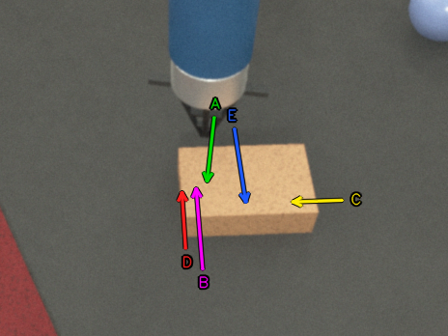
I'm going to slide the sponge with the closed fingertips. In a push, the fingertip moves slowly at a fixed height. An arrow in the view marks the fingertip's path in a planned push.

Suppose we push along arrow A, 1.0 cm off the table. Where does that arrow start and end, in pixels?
From [214, 117] to [207, 181]

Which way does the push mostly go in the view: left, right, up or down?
down

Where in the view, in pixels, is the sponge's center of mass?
[244, 189]

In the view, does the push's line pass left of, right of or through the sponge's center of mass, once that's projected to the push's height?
Left of it

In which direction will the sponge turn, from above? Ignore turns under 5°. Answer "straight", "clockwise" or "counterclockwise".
counterclockwise
